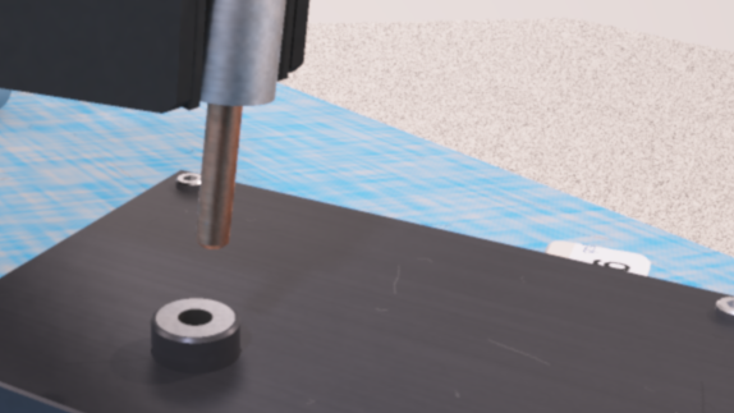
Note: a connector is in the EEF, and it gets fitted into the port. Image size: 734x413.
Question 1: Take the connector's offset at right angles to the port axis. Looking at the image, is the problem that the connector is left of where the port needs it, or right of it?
It's right of it.

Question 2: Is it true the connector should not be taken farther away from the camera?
No

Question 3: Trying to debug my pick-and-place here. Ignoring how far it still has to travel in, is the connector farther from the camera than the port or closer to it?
Closer

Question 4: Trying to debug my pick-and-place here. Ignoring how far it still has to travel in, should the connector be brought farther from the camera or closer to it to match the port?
Farther

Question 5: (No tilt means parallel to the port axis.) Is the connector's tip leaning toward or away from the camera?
It's leaning toward the camera.

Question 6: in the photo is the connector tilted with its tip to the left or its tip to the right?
left

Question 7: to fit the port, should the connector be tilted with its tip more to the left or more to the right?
right

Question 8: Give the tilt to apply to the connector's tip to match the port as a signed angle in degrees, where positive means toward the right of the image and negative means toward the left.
+6°
